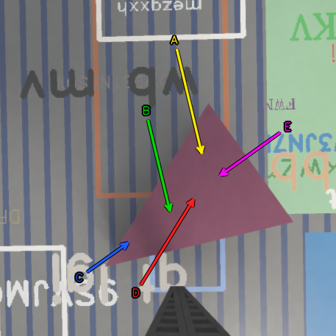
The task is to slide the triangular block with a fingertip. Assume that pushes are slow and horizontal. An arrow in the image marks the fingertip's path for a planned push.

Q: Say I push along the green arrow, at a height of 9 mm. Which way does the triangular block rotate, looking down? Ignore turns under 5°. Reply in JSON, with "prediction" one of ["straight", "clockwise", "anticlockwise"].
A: {"prediction": "anticlockwise"}
